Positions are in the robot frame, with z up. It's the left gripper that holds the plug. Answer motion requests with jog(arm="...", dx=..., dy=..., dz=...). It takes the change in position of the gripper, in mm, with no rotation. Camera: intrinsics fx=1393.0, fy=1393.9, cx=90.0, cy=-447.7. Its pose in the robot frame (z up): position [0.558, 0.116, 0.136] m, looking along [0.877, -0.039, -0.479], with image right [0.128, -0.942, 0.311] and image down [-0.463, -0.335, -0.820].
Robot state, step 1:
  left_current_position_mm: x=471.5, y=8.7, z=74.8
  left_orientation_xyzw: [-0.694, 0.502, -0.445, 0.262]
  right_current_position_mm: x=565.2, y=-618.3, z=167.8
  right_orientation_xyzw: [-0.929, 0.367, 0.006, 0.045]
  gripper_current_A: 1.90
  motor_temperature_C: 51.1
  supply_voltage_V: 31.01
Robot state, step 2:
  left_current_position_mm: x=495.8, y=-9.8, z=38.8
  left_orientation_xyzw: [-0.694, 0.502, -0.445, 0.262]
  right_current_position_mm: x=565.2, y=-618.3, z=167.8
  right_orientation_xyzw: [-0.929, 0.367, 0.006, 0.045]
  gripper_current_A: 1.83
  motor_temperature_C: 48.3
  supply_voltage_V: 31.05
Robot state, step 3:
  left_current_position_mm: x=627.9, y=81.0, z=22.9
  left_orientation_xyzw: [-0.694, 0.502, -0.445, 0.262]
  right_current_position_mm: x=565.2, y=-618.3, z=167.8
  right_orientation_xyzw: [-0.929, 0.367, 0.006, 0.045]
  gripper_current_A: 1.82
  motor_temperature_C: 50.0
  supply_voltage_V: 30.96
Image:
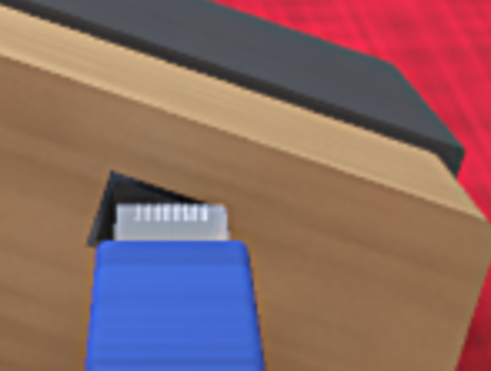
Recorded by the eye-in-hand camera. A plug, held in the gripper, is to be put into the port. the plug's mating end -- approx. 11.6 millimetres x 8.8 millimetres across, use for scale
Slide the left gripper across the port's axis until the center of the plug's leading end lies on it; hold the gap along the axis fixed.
jog(arm="left", dx=-0.5, dy=1.1, dz=-0.9)
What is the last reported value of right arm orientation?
[-0.929, 0.367, 0.006, 0.045]
